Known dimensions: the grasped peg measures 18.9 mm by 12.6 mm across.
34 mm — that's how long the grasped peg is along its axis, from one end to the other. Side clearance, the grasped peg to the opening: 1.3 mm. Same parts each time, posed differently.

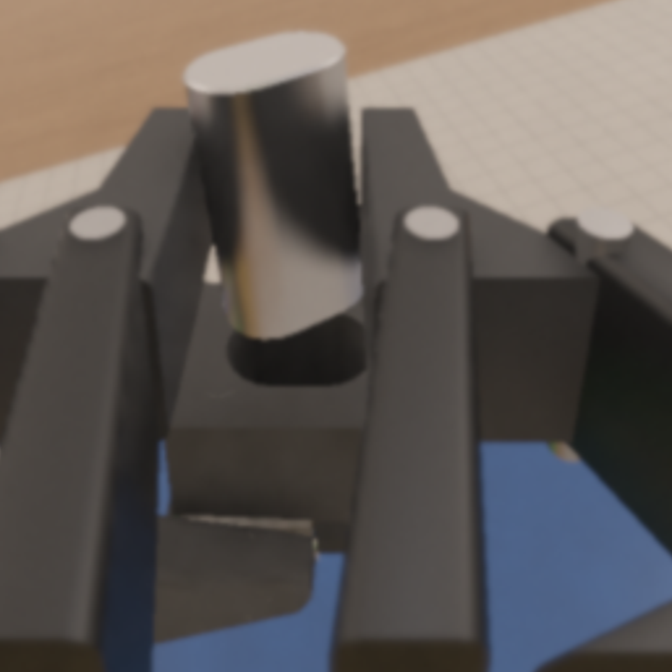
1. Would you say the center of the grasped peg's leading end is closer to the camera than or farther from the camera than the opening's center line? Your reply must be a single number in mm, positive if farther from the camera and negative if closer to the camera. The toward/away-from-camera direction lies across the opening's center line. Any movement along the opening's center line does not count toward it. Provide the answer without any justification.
-7
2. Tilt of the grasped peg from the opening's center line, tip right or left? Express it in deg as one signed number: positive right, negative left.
5
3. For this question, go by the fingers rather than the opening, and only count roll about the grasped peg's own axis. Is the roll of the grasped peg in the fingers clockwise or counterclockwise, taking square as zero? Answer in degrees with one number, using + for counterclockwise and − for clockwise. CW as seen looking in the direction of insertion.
28
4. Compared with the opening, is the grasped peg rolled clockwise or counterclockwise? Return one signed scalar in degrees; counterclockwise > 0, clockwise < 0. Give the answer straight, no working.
28
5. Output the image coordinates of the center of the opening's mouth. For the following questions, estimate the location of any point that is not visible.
(300, 346)
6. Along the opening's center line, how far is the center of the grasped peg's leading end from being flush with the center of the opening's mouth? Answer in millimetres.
15 mm

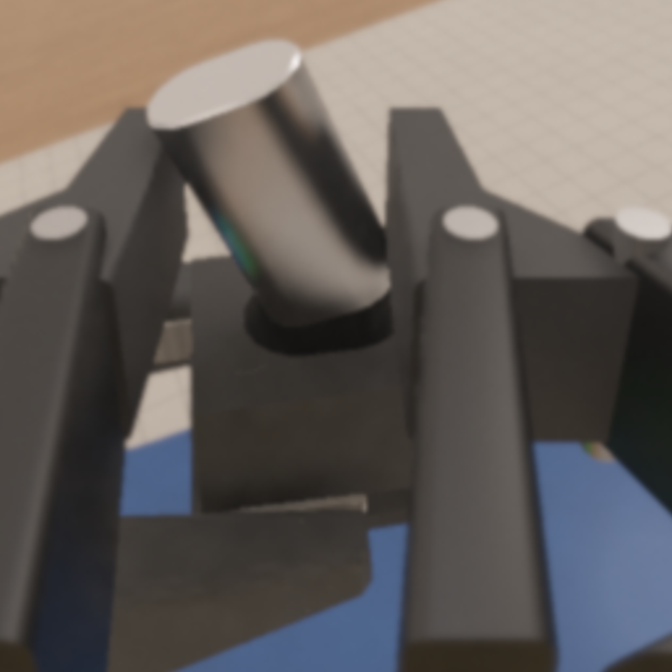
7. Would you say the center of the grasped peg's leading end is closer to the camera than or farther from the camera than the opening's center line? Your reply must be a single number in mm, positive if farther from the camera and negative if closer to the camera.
0
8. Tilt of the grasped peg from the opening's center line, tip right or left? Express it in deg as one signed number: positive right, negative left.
22
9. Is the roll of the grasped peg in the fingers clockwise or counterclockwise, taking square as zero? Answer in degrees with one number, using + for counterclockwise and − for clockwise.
1
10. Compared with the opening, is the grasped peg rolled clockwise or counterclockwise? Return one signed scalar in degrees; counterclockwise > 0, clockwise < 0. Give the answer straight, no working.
-10
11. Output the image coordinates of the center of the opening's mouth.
(323, 311)
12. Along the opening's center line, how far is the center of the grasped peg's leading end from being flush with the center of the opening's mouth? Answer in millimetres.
5 mm
